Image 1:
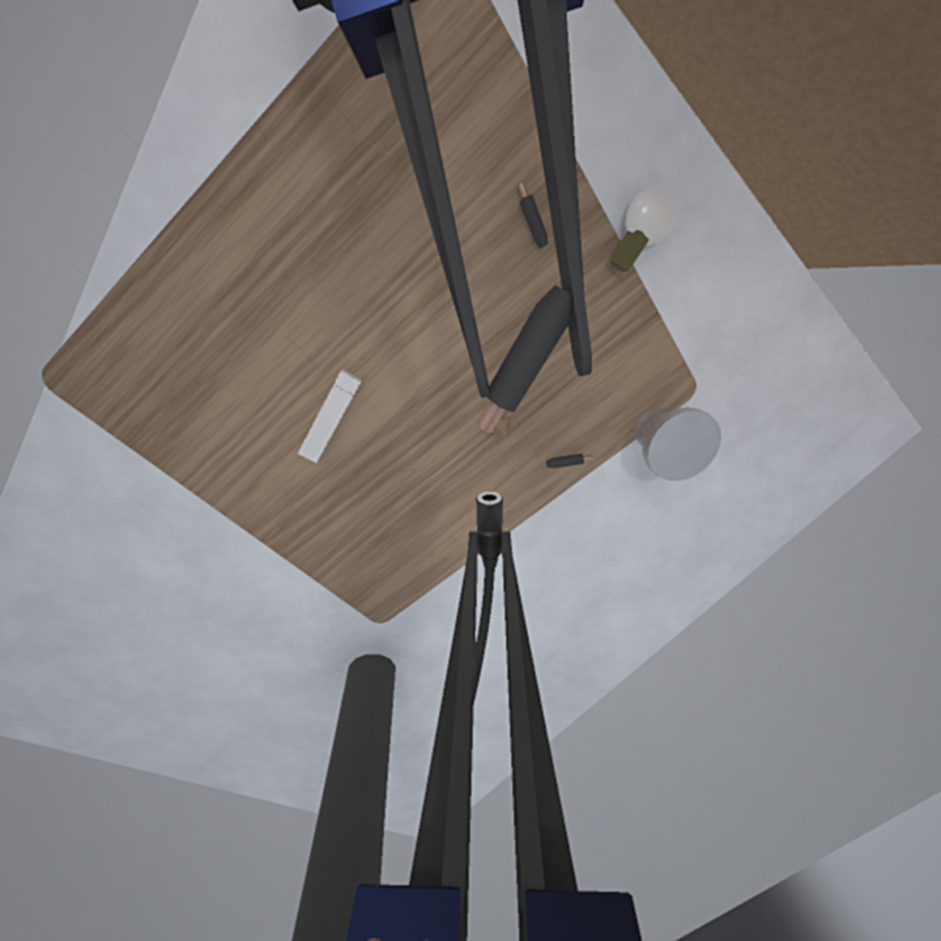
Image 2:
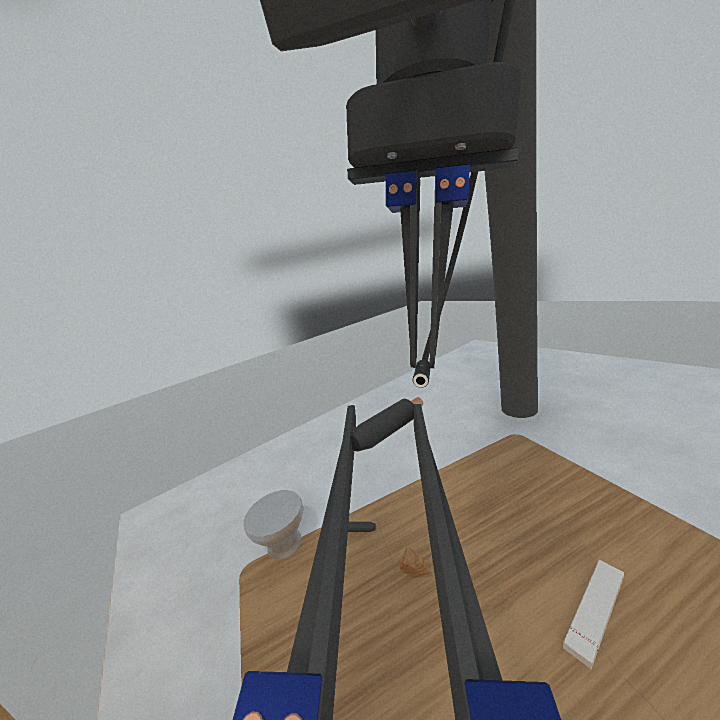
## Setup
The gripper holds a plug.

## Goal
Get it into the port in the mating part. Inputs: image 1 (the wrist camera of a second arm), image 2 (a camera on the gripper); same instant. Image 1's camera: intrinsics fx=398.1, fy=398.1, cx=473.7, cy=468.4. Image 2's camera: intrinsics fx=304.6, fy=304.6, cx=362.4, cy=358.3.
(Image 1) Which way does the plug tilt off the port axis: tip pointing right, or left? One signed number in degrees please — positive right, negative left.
-30
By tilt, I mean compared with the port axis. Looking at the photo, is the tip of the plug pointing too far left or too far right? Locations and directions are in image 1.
It's pointing too far left.
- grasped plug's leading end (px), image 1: x=483, y=429
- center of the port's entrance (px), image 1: x=489, y=497
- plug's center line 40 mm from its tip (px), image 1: x=548, y=320
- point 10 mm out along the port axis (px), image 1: x=489, y=473
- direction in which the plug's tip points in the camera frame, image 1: [-0.48, 0.78, 0.40]
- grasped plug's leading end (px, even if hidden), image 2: x=419, y=401
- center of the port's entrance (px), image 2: x=420, y=380
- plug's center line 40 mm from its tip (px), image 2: x=368, y=434
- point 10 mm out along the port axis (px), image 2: x=419, y=387
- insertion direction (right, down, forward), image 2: [0.25, -0.35, 0.90]
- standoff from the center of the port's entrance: 26.9 mm
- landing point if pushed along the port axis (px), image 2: x=423, y=380
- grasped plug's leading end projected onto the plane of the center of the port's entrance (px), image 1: x=484, y=497
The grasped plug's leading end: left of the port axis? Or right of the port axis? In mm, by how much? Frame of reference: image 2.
right, 1.7 mm
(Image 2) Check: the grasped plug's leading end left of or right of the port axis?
right
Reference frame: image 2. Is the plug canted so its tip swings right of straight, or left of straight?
Right
